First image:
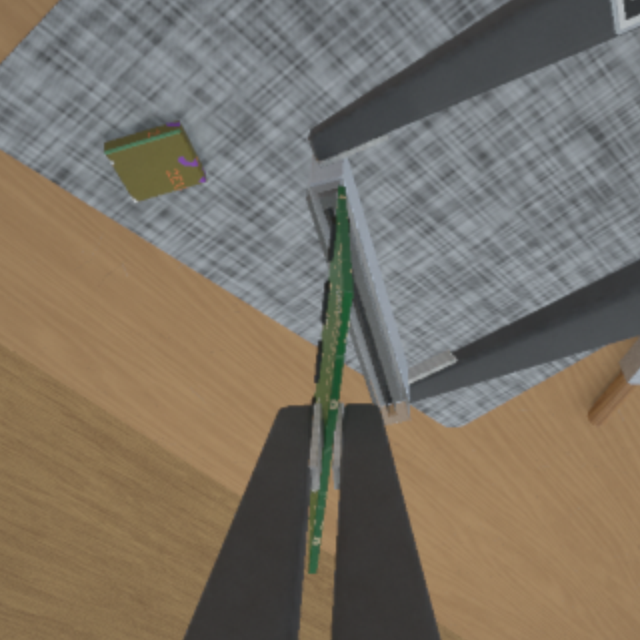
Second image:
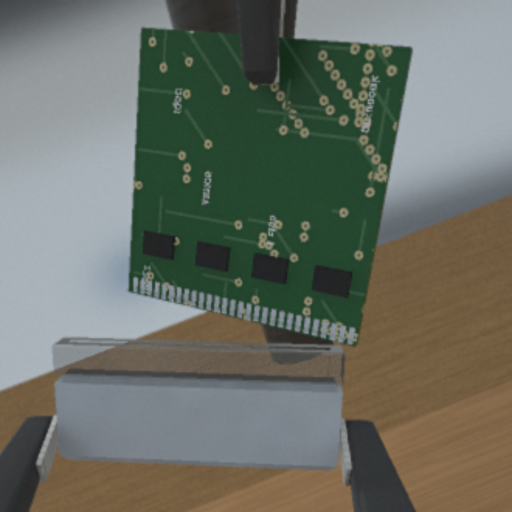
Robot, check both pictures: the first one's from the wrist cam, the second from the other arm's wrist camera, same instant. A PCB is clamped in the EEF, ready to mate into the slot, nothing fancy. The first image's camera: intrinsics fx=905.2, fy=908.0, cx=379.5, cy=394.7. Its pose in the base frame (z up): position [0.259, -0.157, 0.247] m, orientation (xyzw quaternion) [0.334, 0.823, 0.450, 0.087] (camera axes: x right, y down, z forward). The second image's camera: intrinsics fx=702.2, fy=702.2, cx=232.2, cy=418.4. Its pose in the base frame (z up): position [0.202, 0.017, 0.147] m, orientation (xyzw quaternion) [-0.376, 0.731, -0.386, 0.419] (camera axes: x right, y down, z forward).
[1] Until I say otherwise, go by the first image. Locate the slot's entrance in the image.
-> [362, 320]
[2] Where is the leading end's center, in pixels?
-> [327, 310]
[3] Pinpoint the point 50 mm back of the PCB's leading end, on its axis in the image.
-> [328, 426]
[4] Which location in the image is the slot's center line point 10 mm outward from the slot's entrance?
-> [362, 343]
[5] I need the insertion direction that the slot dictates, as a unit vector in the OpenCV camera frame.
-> [-0.01, -0.59, 0.81]
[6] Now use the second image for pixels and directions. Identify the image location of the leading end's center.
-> [235, 317]
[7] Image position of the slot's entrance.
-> [198, 344]
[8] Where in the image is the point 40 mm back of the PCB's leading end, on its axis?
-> [257, 126]
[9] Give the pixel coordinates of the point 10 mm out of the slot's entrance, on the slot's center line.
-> [198, 299]
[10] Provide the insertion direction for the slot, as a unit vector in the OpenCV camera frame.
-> [-0.01, 0.94, 0.33]
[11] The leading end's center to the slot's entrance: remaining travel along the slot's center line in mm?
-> 5.2 mm
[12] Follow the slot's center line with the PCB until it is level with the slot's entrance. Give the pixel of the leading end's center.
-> [235, 339]
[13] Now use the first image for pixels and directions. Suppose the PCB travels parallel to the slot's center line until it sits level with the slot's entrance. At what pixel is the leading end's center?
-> [328, 298]
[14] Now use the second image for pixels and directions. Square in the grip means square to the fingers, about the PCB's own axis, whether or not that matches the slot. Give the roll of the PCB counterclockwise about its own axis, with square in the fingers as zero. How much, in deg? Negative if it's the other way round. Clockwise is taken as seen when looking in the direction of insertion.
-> -10
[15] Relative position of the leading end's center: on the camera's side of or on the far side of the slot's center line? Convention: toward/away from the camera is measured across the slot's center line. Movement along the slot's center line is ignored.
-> far side
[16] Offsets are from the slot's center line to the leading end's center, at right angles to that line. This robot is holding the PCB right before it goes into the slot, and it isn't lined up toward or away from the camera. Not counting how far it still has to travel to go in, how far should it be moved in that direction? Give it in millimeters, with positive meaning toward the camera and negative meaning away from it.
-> +5.4 mm
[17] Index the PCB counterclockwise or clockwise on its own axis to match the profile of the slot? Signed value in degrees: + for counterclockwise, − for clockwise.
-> 22
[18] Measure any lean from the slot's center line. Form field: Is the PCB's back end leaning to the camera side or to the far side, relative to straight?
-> The back end leans 5° to the camera side.
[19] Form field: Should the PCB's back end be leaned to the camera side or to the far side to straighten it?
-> The back end should be leaned 5° to the far side.
